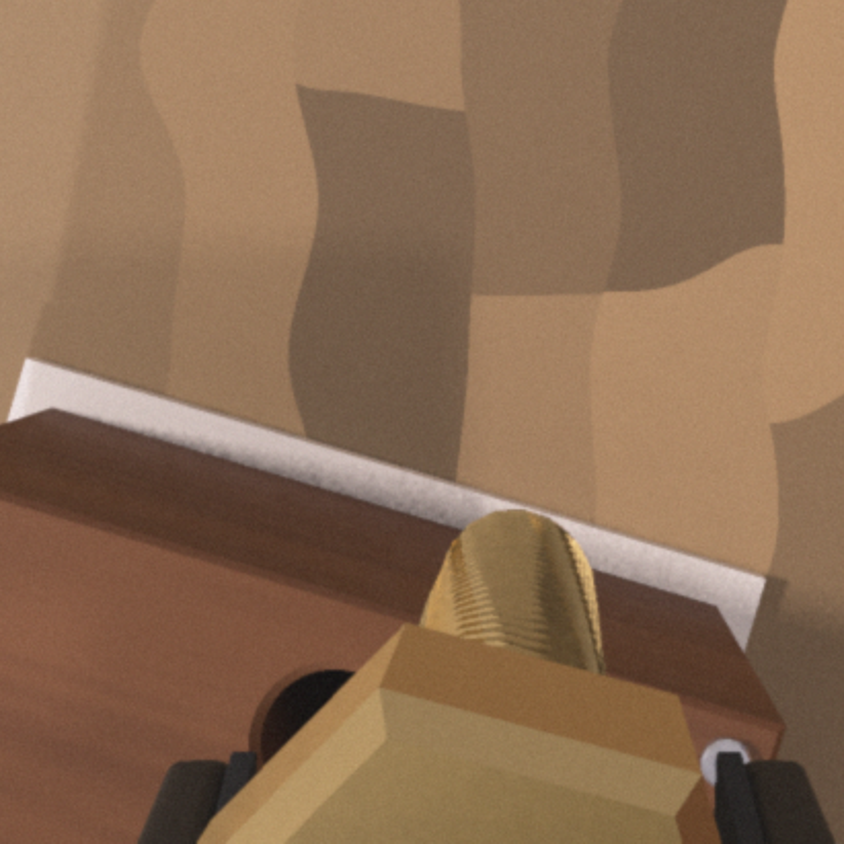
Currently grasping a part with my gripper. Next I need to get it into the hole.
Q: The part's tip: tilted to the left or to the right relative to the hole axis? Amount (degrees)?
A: 1° right

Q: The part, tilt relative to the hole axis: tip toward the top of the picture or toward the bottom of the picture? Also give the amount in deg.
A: 1° down

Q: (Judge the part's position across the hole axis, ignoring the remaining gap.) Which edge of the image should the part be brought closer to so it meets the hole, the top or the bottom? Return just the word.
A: bottom

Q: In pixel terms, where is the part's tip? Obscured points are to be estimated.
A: (516, 584)

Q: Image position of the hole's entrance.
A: (333, 746)

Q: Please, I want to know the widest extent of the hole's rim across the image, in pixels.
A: 149

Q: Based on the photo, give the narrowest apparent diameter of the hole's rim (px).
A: 147

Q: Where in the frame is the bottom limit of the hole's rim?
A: (333, 820)

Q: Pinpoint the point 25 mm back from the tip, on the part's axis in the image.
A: (510, 634)

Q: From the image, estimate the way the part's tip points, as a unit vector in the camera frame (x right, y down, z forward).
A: [0.04, 0.02, 1.00]

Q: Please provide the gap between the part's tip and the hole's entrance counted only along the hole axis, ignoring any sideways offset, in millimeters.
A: 12.6

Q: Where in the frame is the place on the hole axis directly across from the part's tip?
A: (320, 781)

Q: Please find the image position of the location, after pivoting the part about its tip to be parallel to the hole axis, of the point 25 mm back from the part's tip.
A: (516, 638)

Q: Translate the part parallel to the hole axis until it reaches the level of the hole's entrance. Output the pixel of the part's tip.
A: (515, 562)
